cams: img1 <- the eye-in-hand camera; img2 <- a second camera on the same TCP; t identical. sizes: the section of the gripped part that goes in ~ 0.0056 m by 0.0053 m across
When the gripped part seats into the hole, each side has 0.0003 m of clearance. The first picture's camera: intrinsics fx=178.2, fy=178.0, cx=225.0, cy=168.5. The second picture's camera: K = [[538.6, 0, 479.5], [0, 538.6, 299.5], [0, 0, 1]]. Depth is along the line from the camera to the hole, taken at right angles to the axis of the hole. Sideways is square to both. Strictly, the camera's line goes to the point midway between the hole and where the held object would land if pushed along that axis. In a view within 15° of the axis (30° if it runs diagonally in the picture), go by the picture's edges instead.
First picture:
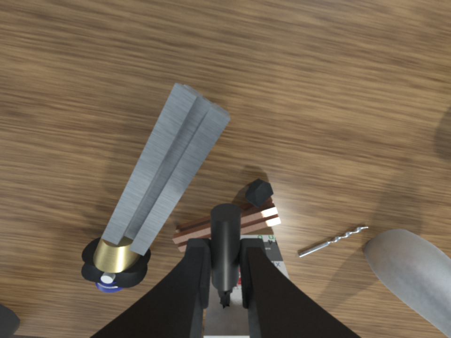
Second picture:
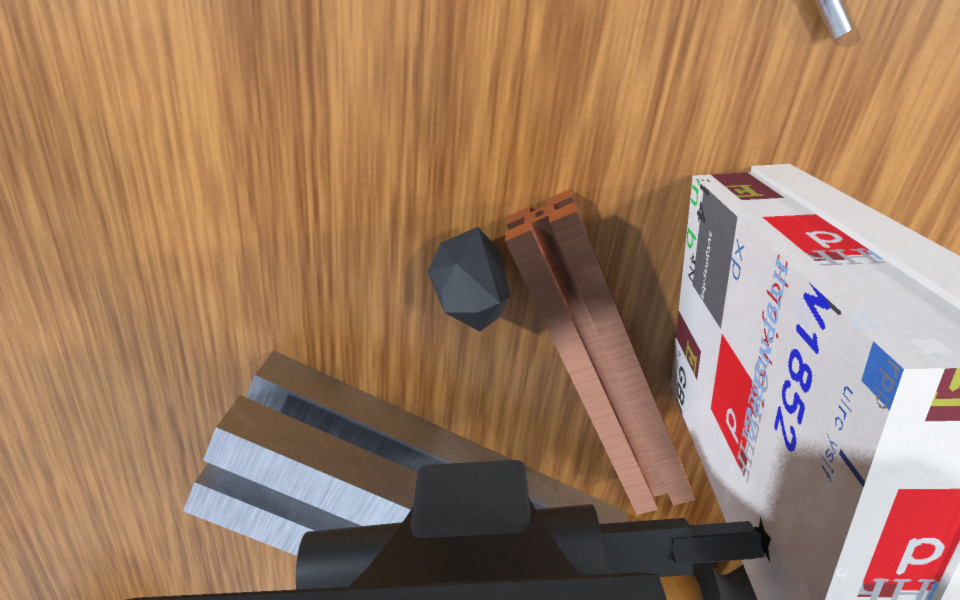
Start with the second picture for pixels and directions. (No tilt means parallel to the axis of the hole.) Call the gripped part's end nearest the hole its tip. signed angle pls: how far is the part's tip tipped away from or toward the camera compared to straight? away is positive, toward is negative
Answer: +4°

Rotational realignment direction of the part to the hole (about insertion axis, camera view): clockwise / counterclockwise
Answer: clockwise

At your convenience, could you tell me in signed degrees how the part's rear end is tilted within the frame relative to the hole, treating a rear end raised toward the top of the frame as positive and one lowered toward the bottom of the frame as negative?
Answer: -4°

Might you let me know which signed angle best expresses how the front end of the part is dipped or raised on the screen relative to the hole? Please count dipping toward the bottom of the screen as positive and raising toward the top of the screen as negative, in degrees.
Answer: -4°

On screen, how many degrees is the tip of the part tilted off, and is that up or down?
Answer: 4°, up
